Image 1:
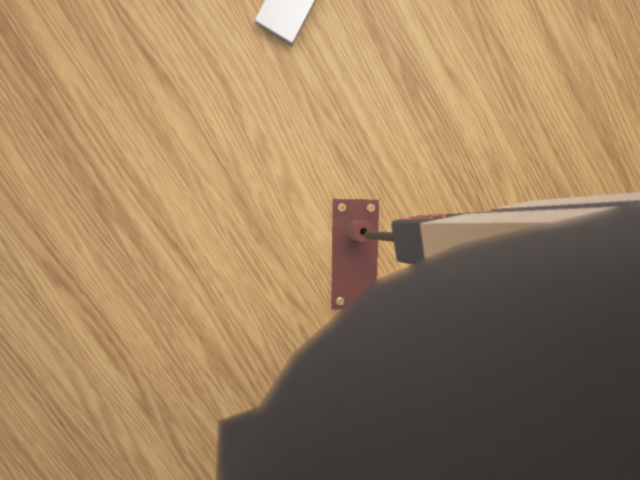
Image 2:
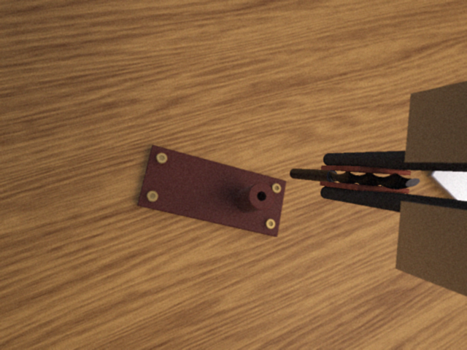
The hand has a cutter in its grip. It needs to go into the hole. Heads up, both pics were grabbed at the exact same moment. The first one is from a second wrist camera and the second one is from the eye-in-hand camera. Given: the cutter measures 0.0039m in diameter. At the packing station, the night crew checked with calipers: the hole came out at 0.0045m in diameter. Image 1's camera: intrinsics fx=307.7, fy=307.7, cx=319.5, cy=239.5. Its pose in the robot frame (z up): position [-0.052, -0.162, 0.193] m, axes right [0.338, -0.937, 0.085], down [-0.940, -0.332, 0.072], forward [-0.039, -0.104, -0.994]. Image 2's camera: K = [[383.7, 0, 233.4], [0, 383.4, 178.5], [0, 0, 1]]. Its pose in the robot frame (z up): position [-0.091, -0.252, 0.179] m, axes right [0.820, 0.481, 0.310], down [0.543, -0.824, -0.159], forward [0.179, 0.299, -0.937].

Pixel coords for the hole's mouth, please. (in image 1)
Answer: (363, 231)

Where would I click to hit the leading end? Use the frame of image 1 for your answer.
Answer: (367, 235)

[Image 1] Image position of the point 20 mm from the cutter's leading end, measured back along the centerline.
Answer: (389, 236)

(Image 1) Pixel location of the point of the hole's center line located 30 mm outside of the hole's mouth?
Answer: (378, 234)

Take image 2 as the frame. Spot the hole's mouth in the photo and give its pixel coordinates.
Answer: (261, 196)

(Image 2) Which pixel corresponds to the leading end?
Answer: (293, 173)

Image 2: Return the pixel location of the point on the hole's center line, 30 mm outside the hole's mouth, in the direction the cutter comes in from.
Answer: (292, 186)

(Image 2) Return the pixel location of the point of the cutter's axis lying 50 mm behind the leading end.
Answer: (381, 180)

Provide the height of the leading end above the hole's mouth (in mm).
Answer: 30.5 mm

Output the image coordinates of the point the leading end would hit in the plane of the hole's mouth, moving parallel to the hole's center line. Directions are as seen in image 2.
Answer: (262, 185)

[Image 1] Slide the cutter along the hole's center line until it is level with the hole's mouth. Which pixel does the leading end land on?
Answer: (354, 232)

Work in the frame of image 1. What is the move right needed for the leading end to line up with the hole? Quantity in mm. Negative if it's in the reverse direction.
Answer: 5.0

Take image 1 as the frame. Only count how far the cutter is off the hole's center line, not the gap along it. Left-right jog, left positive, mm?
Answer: -5.0 mm

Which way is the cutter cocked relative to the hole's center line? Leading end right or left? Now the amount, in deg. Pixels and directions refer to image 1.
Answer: left, 12°

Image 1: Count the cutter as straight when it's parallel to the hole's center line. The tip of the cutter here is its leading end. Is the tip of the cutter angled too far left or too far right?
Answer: Too far left

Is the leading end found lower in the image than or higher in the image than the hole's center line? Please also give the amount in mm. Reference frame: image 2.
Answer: higher, 4.5 mm

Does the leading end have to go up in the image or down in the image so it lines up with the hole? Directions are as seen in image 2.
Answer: down
